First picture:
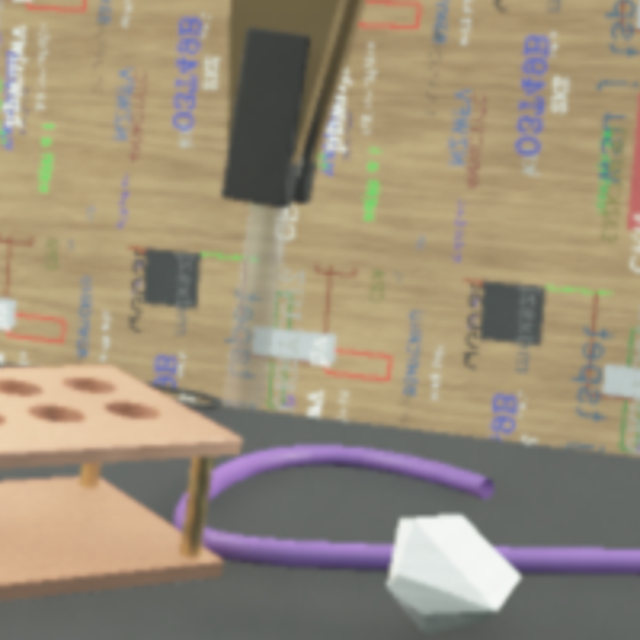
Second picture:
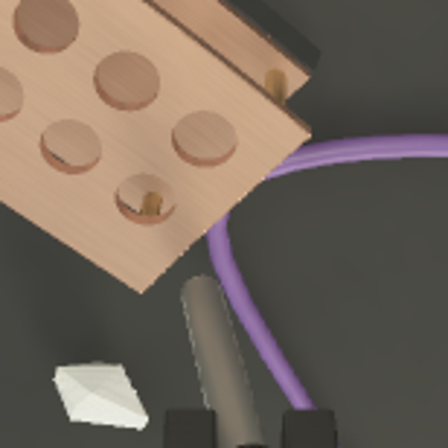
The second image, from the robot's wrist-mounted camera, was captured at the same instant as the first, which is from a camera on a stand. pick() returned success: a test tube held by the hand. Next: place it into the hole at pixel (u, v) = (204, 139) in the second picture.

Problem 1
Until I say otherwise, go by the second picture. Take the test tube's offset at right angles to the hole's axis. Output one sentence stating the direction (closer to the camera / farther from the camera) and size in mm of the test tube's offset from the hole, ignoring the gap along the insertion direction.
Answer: The test tube is 37.1 mm farther from the camera.
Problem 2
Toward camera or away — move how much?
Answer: 37.1 mm toward the camera.
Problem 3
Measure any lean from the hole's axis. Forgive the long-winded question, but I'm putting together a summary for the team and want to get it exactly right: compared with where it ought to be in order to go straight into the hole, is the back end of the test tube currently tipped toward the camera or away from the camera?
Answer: Toward
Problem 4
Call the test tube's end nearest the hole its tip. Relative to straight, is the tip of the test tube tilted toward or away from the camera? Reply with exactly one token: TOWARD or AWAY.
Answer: AWAY
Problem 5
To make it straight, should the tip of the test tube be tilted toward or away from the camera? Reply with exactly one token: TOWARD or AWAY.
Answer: TOWARD
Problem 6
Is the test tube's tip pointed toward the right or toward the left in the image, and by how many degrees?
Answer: Toward the left, 13°
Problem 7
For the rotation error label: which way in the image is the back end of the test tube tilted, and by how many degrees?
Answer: Right, 13°
